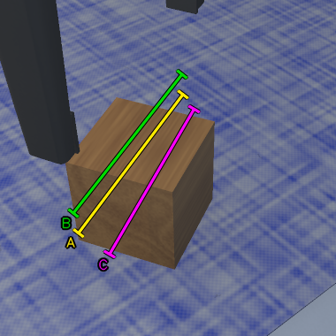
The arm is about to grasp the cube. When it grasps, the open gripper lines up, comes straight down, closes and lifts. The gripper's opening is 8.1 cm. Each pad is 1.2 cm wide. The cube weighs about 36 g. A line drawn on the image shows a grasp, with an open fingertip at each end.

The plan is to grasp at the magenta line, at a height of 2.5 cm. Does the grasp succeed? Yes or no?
Yes
